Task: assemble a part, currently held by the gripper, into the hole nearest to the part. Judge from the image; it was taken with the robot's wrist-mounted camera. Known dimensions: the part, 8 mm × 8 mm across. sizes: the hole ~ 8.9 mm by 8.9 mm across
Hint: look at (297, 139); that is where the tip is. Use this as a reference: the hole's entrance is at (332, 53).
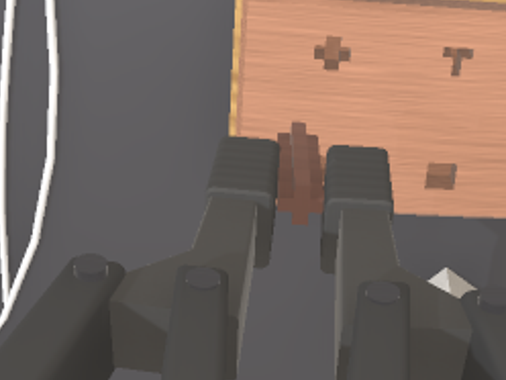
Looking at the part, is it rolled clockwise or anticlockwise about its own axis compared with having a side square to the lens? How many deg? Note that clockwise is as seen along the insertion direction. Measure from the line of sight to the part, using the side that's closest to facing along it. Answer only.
clockwise, 7°

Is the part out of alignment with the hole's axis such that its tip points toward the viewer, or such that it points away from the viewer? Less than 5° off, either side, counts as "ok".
ok

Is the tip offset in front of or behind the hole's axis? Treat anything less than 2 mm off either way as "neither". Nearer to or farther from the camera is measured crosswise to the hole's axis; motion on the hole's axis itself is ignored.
behind

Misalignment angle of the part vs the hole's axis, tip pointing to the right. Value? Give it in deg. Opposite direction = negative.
-4
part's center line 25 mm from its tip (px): (301, 202)
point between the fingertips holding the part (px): (301, 177)
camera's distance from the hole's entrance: 20.8 cm
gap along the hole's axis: 42.6 mm
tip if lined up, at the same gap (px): (331, 126)
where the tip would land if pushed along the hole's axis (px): (304, 65)
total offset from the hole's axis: 7.6 mm
